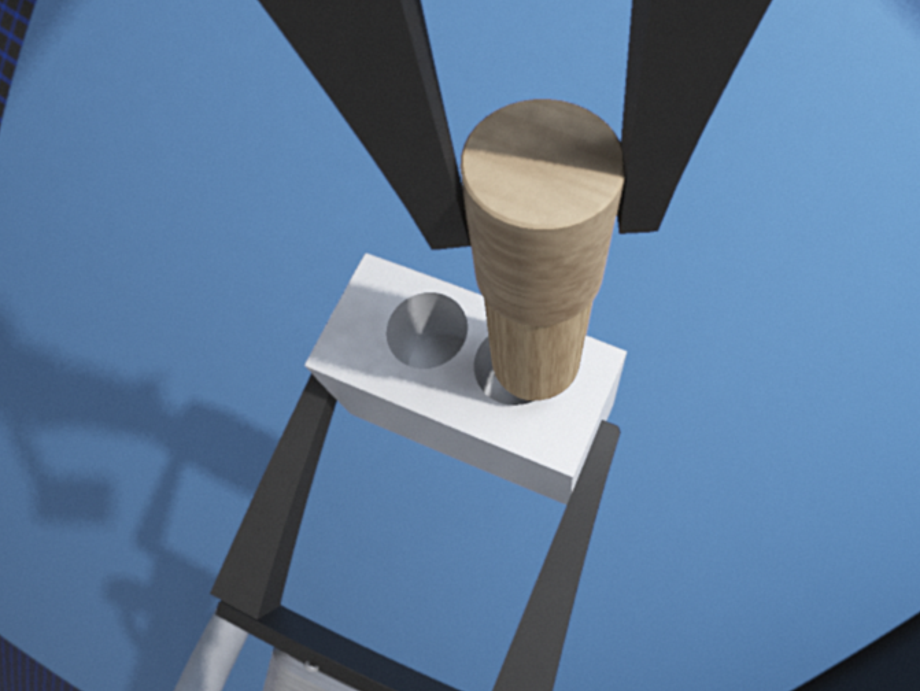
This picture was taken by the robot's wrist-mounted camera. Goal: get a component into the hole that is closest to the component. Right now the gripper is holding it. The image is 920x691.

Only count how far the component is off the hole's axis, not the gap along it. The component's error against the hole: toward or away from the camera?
Toward

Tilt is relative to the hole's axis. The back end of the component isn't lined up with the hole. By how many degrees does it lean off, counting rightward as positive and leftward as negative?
+2°

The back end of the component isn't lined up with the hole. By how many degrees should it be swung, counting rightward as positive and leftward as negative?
-2°

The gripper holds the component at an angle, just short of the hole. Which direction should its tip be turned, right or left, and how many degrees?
Right, 2 degrees

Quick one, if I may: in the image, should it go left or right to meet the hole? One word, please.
left
